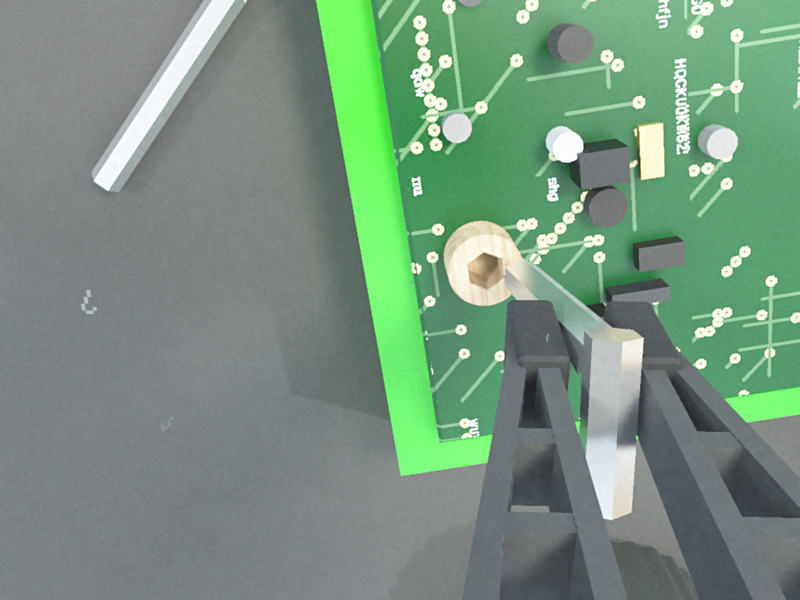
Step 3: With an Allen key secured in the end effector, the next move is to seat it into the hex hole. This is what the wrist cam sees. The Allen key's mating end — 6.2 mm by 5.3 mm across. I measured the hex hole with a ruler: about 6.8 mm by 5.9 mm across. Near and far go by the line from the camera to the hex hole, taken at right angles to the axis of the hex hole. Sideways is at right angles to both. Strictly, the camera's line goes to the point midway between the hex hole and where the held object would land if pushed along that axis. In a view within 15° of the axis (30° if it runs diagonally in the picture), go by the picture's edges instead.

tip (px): [520, 275]
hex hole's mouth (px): [486, 271]
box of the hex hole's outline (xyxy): [467, 253, 504, 289]
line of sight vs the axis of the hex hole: 21°
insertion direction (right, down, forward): [-0.05, -0.37, 0.93]
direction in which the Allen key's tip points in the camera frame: [-0.06, -0.22, 0.97]
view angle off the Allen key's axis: 16°
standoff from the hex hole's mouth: 3 mm
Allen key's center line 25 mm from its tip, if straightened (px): [554, 338]
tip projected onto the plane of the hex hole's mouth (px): [517, 269]

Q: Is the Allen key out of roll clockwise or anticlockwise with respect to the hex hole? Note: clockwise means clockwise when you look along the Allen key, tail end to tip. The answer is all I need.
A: clockwise

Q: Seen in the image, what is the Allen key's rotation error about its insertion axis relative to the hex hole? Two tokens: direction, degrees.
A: clockwise 9

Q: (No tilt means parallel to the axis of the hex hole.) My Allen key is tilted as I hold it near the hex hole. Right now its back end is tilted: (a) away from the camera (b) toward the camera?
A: b

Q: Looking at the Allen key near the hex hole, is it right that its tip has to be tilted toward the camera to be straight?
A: Yes

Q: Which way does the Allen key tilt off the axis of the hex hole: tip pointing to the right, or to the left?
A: left
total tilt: 9°
